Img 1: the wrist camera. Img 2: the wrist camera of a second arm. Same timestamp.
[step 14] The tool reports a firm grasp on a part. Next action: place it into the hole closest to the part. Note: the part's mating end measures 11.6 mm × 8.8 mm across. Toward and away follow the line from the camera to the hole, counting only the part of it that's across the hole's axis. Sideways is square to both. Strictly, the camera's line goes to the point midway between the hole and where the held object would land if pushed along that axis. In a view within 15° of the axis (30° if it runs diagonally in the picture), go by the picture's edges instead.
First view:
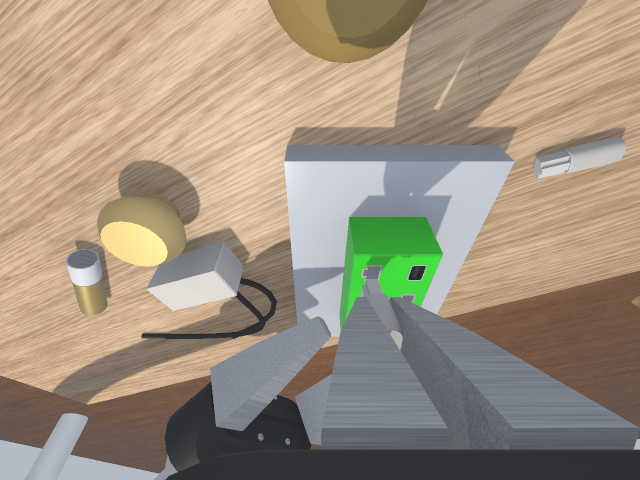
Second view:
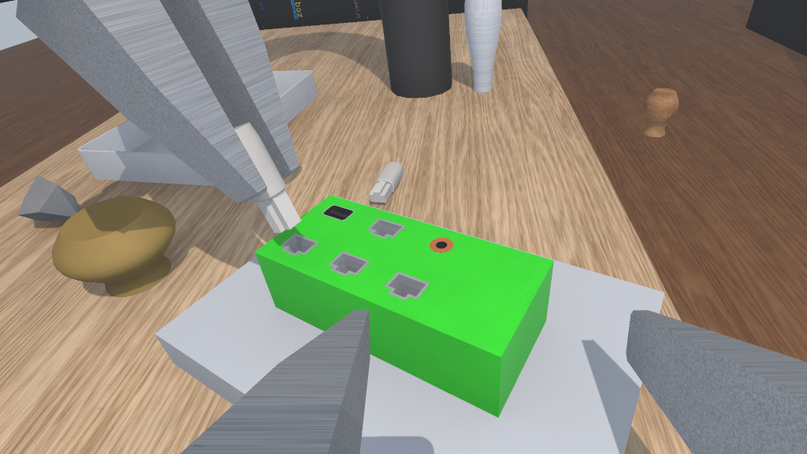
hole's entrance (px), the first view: (373, 273)
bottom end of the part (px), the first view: (370, 288)
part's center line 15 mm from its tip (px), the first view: (376, 304)
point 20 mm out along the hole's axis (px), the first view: (378, 300)
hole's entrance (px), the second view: (299, 244)
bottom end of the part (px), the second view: (287, 226)
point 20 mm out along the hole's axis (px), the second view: (288, 205)
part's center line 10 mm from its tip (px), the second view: (276, 205)
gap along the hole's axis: 12 mm
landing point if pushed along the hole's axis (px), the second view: (294, 247)
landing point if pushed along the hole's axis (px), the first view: (368, 273)

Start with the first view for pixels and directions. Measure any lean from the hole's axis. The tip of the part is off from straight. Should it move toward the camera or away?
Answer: toward

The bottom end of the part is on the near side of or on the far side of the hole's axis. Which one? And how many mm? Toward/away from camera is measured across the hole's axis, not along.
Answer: 1 mm to the near side

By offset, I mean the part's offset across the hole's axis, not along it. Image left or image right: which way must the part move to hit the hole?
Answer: Image right

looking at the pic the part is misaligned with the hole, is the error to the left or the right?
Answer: to the left

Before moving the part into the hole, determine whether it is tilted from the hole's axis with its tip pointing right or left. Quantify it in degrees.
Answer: 5 degrees left

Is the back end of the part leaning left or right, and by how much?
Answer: Right, 5°
